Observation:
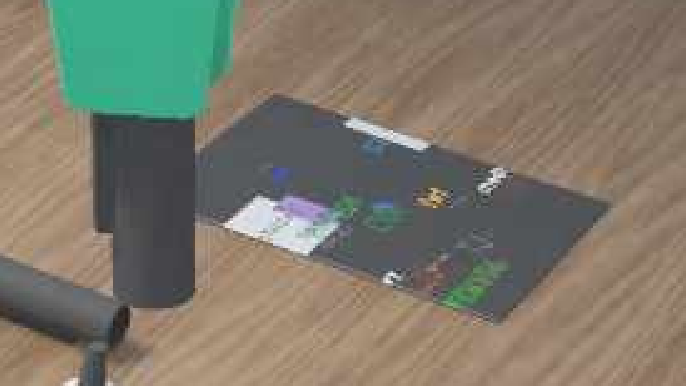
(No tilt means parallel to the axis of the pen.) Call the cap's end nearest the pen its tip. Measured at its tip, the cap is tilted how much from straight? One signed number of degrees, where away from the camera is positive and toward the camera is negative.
-5°
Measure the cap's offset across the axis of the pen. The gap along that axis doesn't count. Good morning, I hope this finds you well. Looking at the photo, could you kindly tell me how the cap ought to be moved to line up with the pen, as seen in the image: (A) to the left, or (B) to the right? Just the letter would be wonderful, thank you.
A
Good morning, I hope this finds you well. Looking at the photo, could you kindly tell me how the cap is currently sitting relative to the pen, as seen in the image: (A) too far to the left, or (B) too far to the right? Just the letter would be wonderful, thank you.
B
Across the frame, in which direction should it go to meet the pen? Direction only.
left
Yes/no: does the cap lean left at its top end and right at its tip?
yes
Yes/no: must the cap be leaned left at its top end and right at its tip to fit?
no
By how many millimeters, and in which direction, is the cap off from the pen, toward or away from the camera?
6.4 mm away from the camera
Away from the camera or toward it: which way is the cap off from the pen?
away
